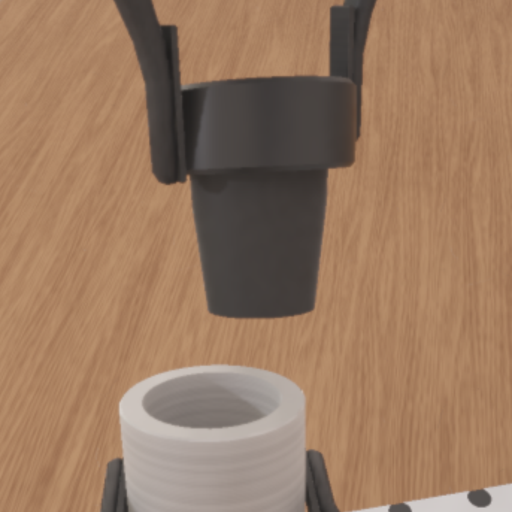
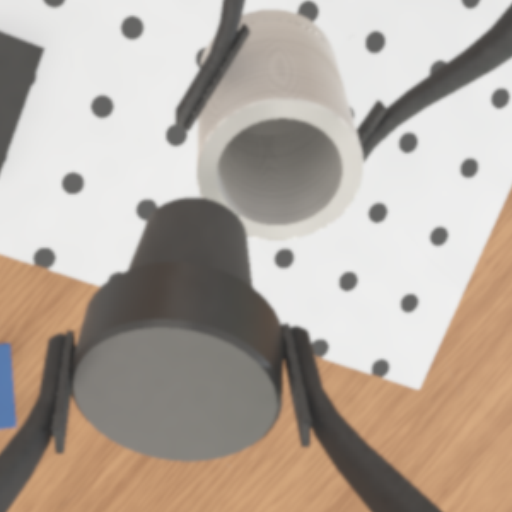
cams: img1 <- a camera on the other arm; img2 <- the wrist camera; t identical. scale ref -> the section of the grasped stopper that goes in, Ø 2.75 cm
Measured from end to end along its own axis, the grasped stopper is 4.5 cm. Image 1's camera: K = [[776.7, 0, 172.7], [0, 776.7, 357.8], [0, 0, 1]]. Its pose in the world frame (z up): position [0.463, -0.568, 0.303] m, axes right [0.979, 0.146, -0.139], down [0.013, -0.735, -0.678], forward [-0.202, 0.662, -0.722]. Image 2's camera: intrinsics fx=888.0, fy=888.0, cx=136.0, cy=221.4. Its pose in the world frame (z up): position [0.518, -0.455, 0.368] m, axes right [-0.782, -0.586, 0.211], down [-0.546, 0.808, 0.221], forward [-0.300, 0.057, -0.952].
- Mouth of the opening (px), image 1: (211, 398)
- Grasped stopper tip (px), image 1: (260, 308)
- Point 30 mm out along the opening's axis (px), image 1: (204, 249)
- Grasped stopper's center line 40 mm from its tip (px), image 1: (257, 111)
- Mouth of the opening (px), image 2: (279, 173)
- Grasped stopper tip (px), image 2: (195, 238)
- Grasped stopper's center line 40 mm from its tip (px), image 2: (176, 379)
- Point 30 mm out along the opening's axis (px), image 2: (288, 253)
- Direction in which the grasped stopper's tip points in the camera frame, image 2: [0.14, -0.63, 0.76]
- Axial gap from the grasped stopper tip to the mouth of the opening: 12.8 mm
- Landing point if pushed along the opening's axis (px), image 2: (196, 205)
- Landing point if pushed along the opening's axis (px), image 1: (262, 364)
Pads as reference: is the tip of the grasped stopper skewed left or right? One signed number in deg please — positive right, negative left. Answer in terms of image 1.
-7
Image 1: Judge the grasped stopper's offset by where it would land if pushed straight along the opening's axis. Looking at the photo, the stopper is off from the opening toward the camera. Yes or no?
No
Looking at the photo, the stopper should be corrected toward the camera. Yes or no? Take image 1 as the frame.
Yes
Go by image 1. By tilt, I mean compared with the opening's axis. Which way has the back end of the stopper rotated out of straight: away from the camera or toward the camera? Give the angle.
Away from the camera, 7°
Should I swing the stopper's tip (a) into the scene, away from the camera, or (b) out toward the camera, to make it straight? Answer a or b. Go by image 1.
a
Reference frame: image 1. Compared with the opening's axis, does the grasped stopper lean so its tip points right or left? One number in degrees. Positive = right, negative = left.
0
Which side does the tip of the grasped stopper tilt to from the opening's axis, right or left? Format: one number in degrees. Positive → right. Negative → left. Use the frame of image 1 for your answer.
0
